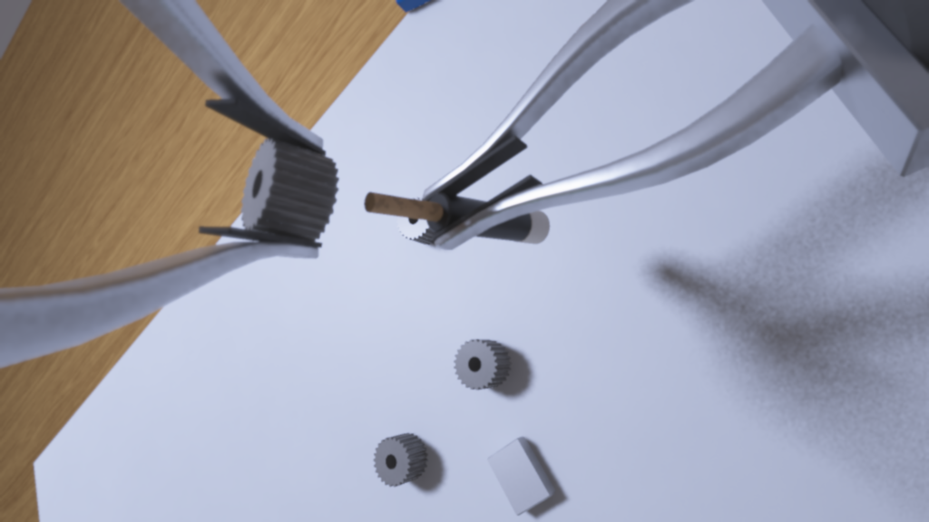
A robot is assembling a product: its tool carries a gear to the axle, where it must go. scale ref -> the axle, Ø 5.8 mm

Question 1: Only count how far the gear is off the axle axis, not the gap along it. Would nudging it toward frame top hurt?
No

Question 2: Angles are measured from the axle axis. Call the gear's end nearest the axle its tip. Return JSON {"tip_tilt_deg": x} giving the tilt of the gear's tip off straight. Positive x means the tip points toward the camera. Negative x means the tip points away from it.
{"tip_tilt_deg": 3.5}

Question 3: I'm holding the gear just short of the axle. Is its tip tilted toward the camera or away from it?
Toward the camera.

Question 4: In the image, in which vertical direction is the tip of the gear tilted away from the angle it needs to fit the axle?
Down

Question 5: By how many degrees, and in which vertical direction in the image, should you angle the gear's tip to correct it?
7.3° up

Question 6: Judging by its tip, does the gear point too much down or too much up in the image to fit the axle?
down

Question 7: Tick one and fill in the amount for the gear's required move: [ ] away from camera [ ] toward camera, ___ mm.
Toward camera, 3.6 mm

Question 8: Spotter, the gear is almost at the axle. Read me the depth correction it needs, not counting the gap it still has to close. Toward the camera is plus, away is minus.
+3.6 mm

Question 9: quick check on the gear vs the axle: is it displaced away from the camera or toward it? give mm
away from the camera, 3.6 mm
